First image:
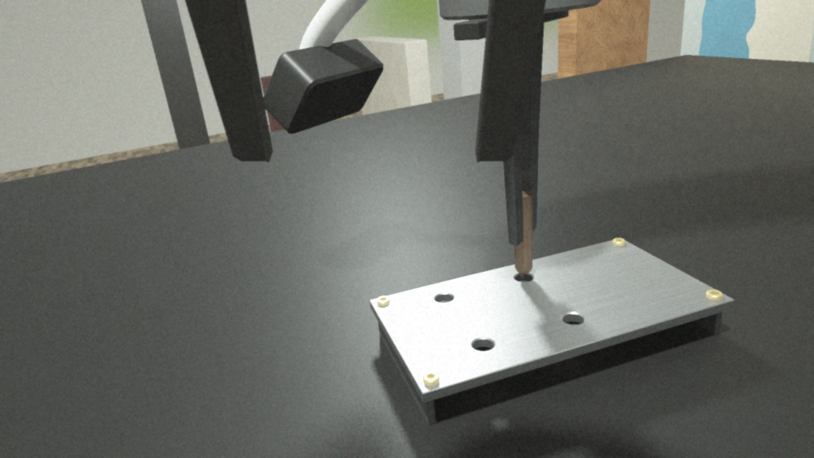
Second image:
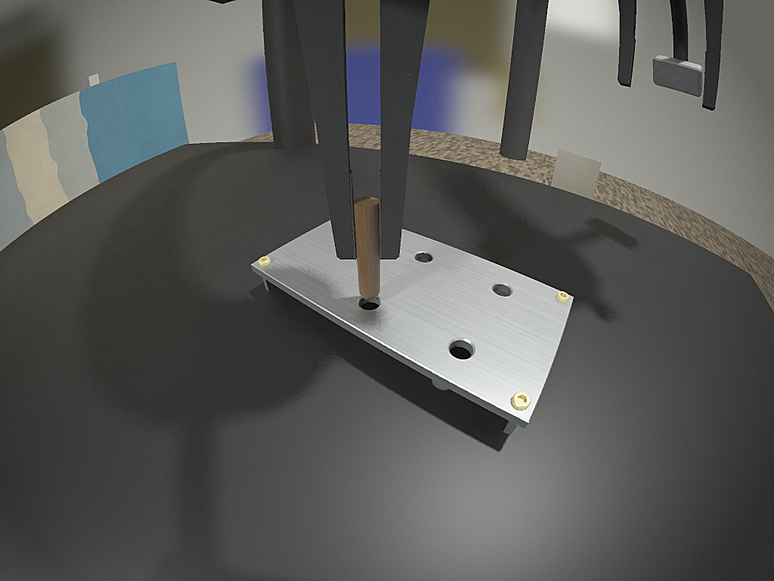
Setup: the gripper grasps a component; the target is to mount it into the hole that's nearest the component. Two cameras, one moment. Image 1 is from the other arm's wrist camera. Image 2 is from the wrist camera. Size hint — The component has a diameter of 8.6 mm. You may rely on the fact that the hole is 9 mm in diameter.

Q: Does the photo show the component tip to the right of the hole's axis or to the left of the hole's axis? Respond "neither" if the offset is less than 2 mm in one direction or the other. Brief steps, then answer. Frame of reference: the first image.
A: Lower end at (523, 273), hole at (523, 277)
Gap along the axis ≈ 2.3 mm
Pushed straight in, it lands at (523, 277)
Its miss has a component of 0.0 px to the right
Scale that way ≈ 2.08 px/mm
Offset = 0.0 / 2.08 = 0.0 mm
So: neither

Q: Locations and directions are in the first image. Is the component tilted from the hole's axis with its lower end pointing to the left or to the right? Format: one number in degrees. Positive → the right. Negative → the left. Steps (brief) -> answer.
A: Lower end at (523, 273)
30 mm back along its center line: (522, 216)
If it were straight, that would be at (522, 216)
The difference has a component of 0.2 px to the right
At about 2.18 px/mm, that's 0.2 / 2.18 = 0.1 mm
Its tail end leans asin(0.1 / 30) = 0° that way
So: 0

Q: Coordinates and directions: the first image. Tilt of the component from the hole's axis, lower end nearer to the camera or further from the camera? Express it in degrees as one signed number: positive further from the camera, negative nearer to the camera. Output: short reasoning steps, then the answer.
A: Lower end at (523, 273)
30 mm back along its center line: (522, 216)
If it were straight, that would be at (522, 216)
The difference has a component of 0.1 px nearer to the camera
At about 0.8 px/mm, that's 0.1 / 0.8 = 0.1 mm
Its tail end leans asin(0.1 / 30) = 0° that way
So: 0

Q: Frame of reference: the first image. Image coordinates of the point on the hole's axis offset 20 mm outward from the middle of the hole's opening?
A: (523, 240)

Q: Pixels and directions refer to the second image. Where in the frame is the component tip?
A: (369, 297)

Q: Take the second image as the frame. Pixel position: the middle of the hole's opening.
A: (369, 301)

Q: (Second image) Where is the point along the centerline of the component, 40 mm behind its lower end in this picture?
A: (366, 204)

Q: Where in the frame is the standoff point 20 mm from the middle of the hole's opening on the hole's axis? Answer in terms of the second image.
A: (367, 260)

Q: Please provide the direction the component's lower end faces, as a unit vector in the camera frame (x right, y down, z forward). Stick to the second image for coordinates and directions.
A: [0.00, 0.76, 0.64]

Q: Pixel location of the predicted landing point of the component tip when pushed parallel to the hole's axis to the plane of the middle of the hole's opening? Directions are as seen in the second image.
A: (370, 301)
